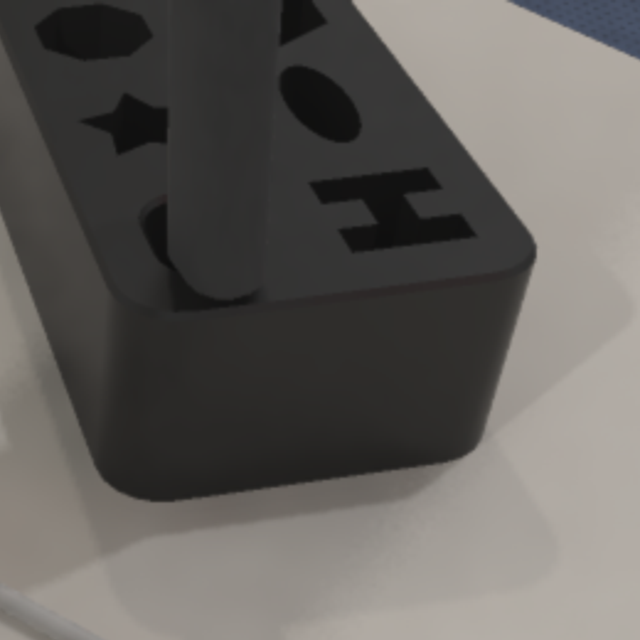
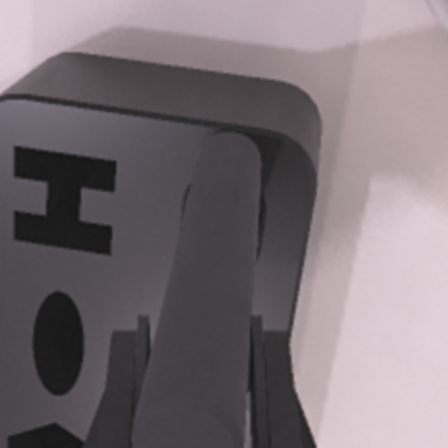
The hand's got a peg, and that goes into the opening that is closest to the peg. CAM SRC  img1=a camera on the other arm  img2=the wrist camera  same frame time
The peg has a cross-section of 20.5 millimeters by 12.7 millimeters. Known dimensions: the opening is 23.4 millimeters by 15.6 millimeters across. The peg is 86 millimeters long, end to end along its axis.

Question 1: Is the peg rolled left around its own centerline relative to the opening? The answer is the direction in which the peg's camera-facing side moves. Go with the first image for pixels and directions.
no
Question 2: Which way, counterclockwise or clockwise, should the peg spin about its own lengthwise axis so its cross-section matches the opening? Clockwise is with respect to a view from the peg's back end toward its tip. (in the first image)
clockwise
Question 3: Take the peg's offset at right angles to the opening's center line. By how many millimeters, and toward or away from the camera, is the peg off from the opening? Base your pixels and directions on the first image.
10.4 mm toward the camera.
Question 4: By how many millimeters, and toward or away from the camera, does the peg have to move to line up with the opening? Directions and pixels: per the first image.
10.4 mm away from the camera.
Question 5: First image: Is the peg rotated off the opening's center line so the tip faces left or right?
right
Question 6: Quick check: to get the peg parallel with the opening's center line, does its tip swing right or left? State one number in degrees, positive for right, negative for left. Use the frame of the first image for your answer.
-4
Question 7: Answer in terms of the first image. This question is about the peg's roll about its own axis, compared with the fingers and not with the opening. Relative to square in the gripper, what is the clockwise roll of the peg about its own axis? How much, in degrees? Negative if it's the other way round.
0
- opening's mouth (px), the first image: [197, 233]
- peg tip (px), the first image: [215, 267]
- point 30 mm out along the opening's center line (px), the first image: [216, 66]
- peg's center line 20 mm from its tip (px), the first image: [219, 156]
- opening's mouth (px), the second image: [221, 226]
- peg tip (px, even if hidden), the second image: [228, 178]
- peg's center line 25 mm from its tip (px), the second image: [220, 234]
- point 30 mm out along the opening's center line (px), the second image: [200, 292]
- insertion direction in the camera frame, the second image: [0.15, -0.43, 0.89]
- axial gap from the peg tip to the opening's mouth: 0.7 mm
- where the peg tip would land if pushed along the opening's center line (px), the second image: [229, 177]
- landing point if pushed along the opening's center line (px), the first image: [215, 271]
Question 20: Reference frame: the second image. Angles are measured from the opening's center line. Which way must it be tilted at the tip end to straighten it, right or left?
right
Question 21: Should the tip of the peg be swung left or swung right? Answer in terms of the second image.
It should be swung right.
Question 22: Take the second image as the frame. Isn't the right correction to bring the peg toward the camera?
No
